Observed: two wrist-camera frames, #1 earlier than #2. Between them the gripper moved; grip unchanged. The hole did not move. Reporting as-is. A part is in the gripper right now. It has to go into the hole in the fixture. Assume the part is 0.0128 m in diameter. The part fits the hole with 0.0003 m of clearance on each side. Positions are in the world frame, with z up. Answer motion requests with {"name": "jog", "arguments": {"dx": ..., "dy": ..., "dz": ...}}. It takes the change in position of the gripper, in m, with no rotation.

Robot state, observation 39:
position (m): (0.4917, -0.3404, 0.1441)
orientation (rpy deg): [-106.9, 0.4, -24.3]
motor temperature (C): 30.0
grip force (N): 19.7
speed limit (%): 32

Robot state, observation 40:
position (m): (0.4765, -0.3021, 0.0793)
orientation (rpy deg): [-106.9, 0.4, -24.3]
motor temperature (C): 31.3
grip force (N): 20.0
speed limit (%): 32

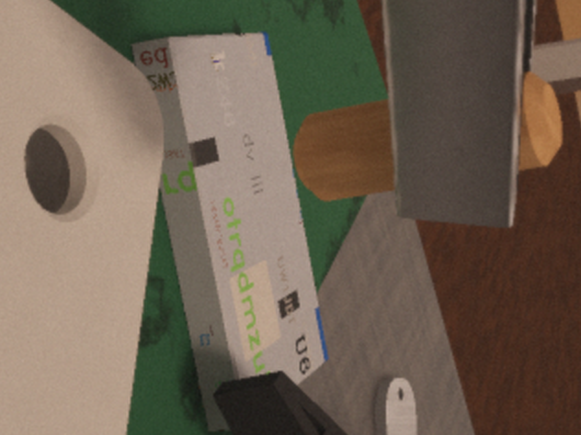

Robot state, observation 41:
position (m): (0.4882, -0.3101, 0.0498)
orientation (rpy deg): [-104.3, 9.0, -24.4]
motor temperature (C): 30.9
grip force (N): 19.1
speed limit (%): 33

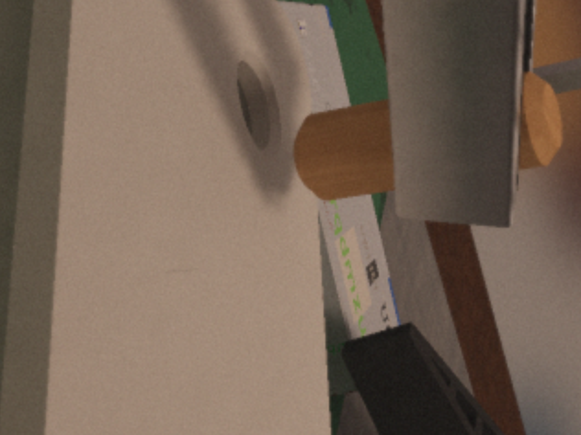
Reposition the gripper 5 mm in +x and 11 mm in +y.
{"name": "jog", "arguments": {"dx": 0.0050, "dy": 0.0110, "dz": 0.0000}}
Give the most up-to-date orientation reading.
[-104.3, 9.0, -24.4]
